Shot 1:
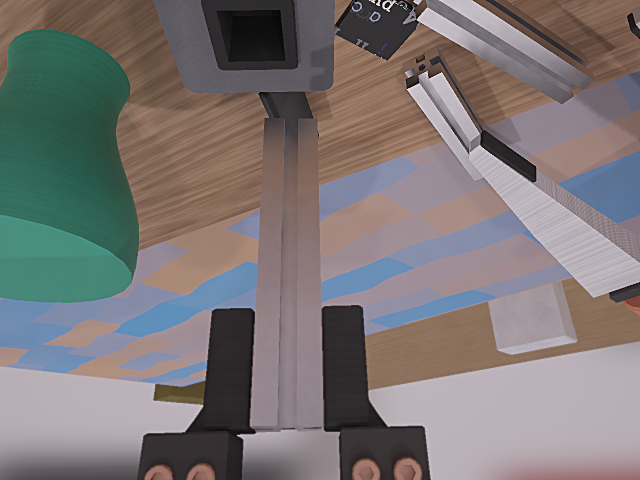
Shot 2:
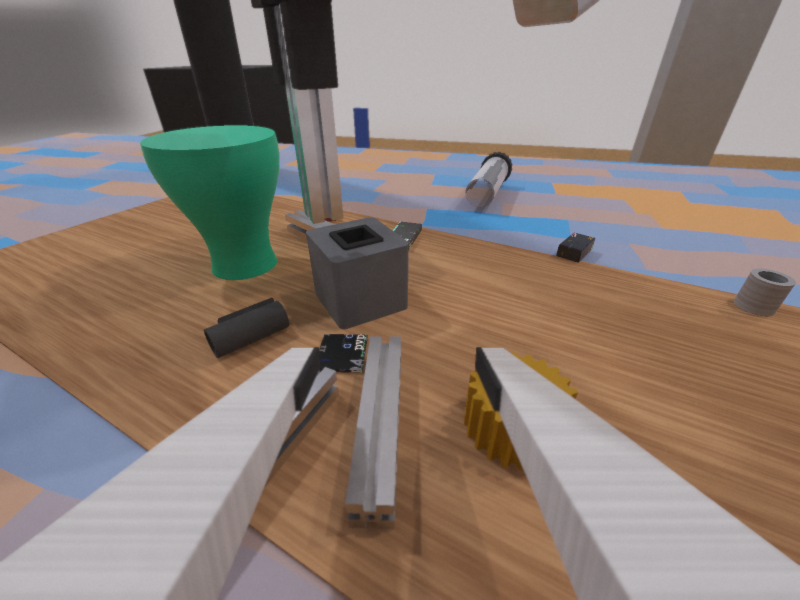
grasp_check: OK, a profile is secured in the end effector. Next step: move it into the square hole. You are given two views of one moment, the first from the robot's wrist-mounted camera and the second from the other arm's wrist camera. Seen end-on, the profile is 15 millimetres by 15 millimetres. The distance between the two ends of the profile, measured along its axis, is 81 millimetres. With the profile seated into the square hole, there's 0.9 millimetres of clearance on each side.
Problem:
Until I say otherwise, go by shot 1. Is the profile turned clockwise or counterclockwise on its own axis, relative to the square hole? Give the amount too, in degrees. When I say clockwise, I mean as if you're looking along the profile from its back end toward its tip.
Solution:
clockwise, 3 deg
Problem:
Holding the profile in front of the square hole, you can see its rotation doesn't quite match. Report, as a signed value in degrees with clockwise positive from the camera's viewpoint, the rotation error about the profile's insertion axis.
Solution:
+3 degrees
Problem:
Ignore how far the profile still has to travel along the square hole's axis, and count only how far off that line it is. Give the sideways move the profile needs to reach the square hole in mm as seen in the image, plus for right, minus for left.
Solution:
-12 mm
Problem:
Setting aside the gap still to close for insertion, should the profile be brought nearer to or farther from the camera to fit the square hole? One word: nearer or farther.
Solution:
nearer
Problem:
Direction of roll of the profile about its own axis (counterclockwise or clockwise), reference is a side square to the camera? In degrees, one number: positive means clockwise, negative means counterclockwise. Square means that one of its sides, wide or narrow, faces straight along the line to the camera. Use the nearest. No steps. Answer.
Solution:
-2
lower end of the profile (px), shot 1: (291, 135)
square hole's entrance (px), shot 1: (252, 37)
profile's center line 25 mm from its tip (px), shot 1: (290, 207)
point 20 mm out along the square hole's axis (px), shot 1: (249, 90)
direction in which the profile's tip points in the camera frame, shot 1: [-0.03, -0.89, 0.46]
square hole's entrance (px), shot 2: (355, 235)
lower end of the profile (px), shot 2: (323, 216)
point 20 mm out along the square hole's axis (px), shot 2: (353, 200)
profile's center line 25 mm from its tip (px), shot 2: (317, 163)
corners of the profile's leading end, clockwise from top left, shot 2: (304, 213), (333, 208), (343, 218), (313, 224)
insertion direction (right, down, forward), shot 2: [0.01, 0.82, 0.57]
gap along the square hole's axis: 18 mm
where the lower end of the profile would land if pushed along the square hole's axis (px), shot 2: (328, 249)
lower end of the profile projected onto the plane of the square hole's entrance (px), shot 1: (292, 90)
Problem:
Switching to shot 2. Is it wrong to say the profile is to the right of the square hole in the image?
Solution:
Yes
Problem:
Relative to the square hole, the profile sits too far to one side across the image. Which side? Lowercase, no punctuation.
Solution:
left
